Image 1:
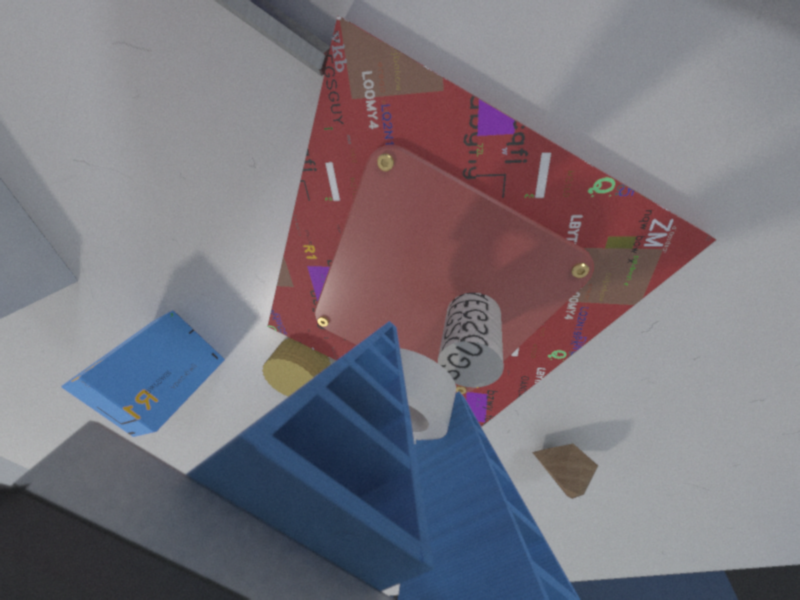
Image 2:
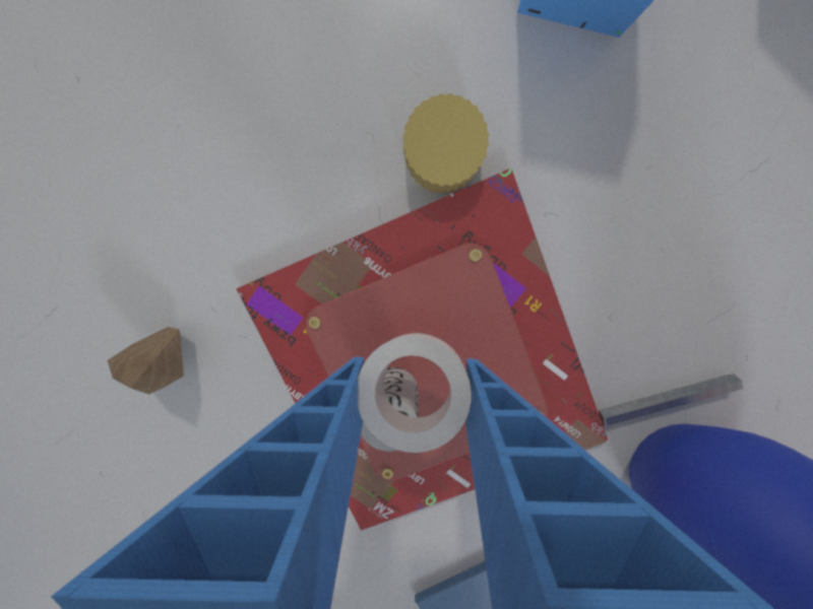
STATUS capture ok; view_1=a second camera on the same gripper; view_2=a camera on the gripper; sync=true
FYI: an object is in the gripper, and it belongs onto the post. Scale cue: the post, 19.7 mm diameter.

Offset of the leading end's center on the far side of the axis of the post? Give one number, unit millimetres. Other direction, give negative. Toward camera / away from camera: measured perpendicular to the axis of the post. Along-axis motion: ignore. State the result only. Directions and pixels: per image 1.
5.2

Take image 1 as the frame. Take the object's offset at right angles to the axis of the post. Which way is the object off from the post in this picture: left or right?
left

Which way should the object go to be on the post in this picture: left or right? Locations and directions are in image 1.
right

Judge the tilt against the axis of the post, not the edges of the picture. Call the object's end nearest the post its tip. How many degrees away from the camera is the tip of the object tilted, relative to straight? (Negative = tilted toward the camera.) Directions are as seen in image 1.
-11.5°

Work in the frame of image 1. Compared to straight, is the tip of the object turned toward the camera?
Yes
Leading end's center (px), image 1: (407, 376)
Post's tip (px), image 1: (469, 365)
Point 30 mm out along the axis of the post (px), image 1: (462, 462)
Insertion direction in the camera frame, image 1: [0.21, -0.56, 0.80]
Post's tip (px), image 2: (388, 424)
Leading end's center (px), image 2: (416, 383)
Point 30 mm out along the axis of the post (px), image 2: (376, 493)
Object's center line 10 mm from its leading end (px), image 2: (413, 391)
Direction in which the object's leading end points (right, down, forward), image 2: [0.09, 0.03, 0.99]
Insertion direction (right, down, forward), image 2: [0.01, -0.16, 0.99]
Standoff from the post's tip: 5.0 mm
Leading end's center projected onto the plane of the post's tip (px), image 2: (416, 377)
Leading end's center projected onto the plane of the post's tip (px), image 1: (410, 365)

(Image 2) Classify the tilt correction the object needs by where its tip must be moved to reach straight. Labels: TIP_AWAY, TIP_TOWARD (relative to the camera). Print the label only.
TIP_TOWARD
